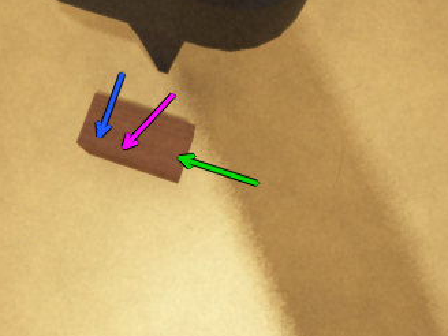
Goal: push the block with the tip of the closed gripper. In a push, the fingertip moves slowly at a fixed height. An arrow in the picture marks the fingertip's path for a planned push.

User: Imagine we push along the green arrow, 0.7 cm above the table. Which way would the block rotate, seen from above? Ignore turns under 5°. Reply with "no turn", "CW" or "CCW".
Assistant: no turn
